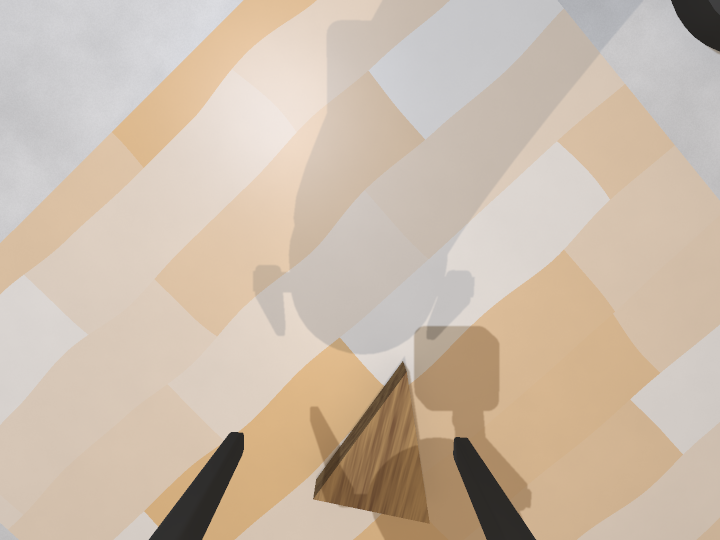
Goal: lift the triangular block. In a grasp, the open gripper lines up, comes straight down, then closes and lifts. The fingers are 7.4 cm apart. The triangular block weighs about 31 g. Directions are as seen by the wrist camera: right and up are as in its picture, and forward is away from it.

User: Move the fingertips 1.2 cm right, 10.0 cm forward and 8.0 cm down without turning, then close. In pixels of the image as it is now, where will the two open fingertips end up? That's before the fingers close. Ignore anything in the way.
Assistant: (310, 508) and (435, 511)

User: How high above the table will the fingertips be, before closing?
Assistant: 0.7 cm

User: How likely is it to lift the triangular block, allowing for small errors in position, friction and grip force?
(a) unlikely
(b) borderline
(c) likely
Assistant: b
